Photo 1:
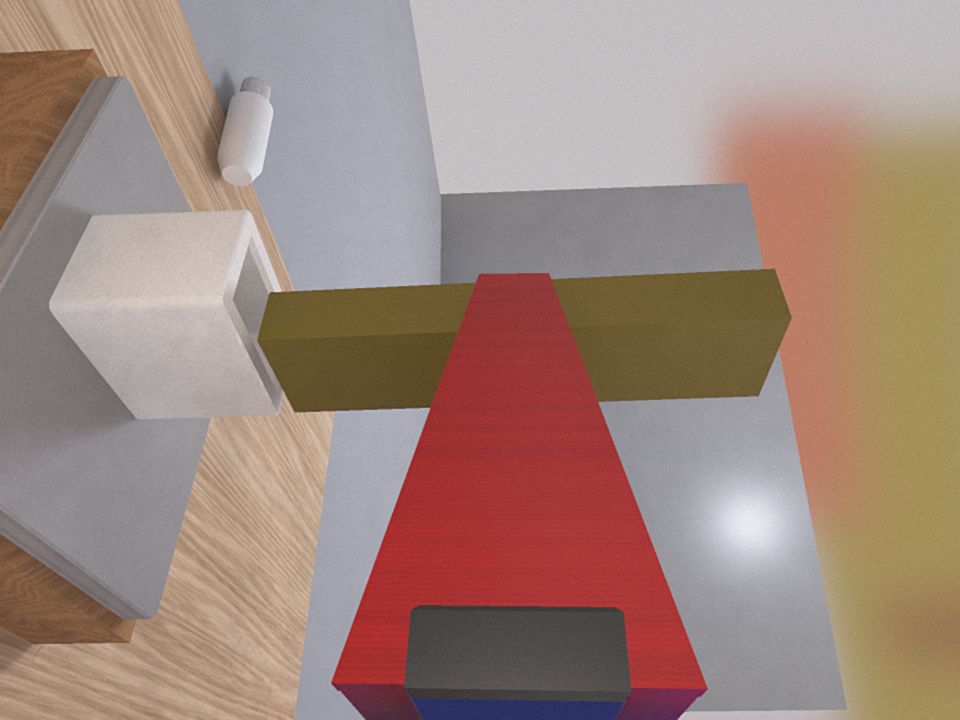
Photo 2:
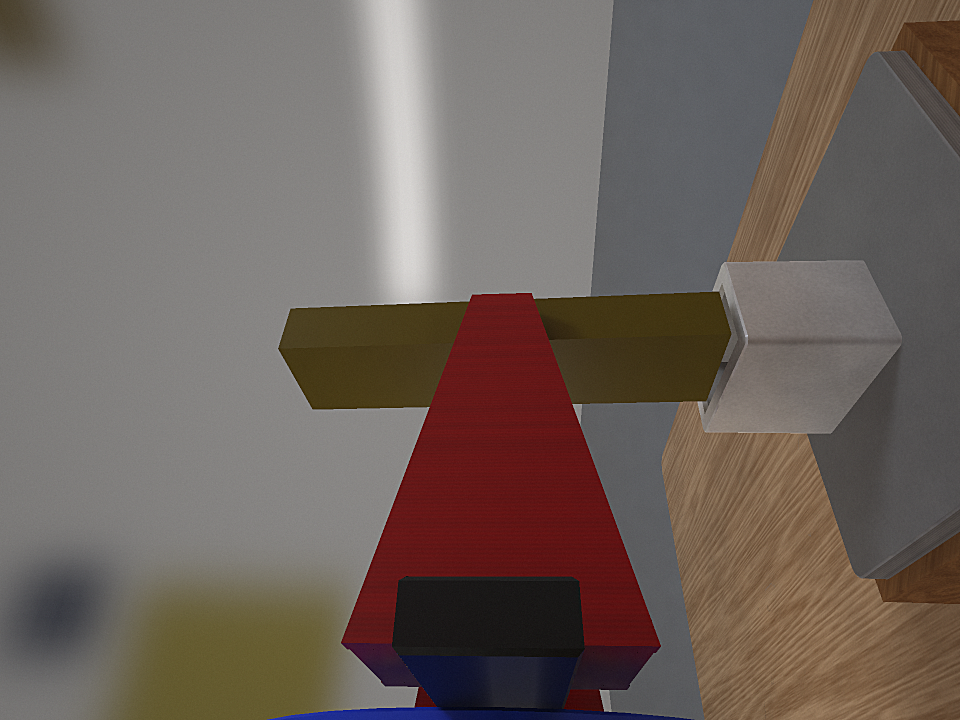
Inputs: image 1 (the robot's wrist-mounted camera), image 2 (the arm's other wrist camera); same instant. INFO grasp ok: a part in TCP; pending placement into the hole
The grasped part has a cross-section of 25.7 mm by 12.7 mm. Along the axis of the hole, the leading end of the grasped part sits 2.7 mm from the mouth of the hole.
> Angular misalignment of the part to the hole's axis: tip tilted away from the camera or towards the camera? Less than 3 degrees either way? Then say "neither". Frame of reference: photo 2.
neither

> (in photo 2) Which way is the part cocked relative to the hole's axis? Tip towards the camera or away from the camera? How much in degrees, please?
Towards, 1 degree

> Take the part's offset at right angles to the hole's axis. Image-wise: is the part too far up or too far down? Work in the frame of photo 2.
Too far up

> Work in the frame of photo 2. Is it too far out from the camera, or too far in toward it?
Too far in toward the camera, 8.3 mm.

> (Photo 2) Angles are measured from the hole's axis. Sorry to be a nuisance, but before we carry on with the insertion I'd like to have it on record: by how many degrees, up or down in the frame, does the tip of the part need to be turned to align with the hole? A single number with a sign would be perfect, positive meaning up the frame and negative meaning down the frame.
-2°

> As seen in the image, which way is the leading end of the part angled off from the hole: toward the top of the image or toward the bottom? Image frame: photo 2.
top
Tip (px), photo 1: (282, 354)
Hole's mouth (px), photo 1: (265, 317)
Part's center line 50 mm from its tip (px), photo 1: (515, 345)
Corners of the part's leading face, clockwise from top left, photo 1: (269, 292), (304, 367), (294, 412), (256, 340)
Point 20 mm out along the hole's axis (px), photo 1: (359, 314)
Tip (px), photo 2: (712, 348)
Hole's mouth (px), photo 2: (713, 351)
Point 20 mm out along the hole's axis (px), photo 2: (632, 351)
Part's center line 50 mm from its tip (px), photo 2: (502, 355)
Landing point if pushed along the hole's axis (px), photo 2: (724, 348)
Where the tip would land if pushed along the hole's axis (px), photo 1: (270, 355)
